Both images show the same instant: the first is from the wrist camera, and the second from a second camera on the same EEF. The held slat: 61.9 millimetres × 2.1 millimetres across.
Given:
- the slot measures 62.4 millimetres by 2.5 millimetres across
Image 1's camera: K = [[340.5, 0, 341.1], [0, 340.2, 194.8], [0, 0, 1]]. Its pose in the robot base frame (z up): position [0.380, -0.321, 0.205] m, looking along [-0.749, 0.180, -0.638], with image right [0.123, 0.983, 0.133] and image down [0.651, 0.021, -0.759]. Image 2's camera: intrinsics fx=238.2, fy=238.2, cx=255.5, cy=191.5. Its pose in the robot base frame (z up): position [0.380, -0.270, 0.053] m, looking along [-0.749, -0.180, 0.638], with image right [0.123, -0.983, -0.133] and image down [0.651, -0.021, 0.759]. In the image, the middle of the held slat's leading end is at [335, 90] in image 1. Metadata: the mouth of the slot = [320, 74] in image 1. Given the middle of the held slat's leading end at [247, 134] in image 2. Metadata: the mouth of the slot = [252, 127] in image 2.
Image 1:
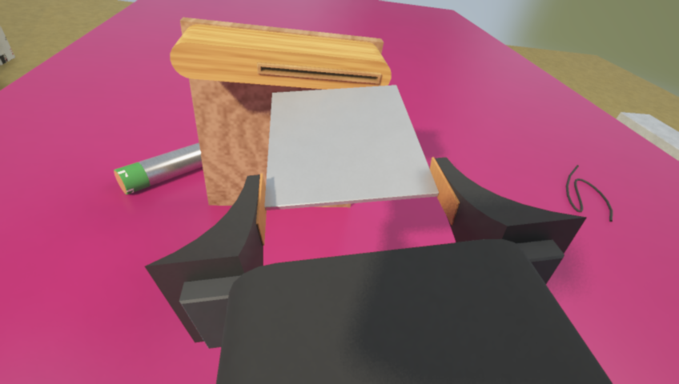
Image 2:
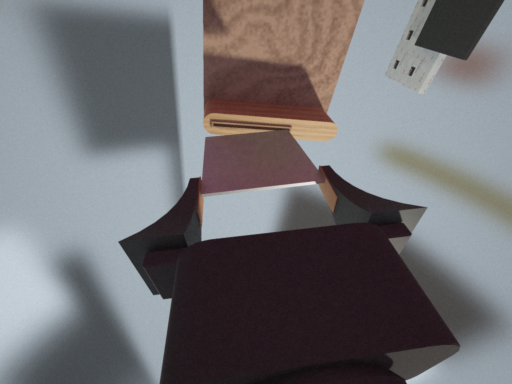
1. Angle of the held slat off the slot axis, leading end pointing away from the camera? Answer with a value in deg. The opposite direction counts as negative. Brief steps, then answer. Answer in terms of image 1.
Leading end at [335, 90]
50 mm back along its center line: [345, 156]
If it were straight, that would be at [348, 144]
The difference has a component of 11.6 px further from the camera
At about 2.09 px/mm, that's 11.6 / 2.09 = 5.6 mm
Its rear end leans asin(5.6 / 50) = 6° that way, so its leading end points nearer to the camera
Final answer: -6

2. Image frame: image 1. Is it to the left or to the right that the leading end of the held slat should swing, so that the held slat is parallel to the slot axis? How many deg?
3° left

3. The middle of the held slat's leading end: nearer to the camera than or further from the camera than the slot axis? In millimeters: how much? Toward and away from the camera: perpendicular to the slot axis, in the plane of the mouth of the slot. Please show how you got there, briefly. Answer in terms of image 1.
Image 1: leading end at [335, 90], slot at [320, 74]
Image 2: leading end at [247, 134], slot at [252, 127]
Let g be the gap along the axis, d the offset away from image 1's camera, and s the offset to the right in image 1
s ≈ 5.1 mm
In image 1 it looks 8.9 mm out along the axis: 0.37 g + 0.93 d - 0.03 s = 8.9
In image 2 it looks 3.9 mm out along the axis: 0.45 g - 0.89 d - 0.02 s = 3.9
Solving: g = 15.8 mm, d = 3.5 mm
Final answer: 3.5 mm further

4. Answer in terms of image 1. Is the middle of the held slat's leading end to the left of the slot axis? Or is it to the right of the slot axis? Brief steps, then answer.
Leading end at [335, 90], slot at [320, 74]
Gap along the axis ≈ 16.0 mm
Pushed straight in, it lands at [331, 78]
Its miss has a component of 9.7 px to the right
Scale that way ≈ 1.88 px/mm
Offset = 9.7 / 1.88 = 5.2 mm
Final answer: Right

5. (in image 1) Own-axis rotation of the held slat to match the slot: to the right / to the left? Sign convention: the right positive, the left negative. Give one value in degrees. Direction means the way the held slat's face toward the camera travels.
+9

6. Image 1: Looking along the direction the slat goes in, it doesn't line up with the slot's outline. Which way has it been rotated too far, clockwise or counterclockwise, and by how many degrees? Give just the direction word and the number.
counterclockwise 9

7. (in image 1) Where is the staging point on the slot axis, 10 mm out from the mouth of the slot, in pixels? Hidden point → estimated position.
[322, 81]

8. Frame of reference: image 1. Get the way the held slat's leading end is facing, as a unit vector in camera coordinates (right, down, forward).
[-0.10, -0.74, 0.67]

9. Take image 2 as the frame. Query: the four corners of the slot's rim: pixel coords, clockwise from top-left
[213, 123], [289, 128], [289, 131], [213, 126]

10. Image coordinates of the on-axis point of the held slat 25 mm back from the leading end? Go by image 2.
[251, 147]

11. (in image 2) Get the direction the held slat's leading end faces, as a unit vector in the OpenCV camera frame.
[-0.15, -0.56, 0.82]

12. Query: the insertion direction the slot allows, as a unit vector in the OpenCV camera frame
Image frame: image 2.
[-0.12, -0.65, 0.75]

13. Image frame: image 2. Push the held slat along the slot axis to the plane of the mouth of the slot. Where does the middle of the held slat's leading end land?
[245, 125]

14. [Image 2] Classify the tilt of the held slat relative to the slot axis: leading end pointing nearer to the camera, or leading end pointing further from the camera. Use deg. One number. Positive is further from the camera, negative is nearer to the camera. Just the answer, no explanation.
+6
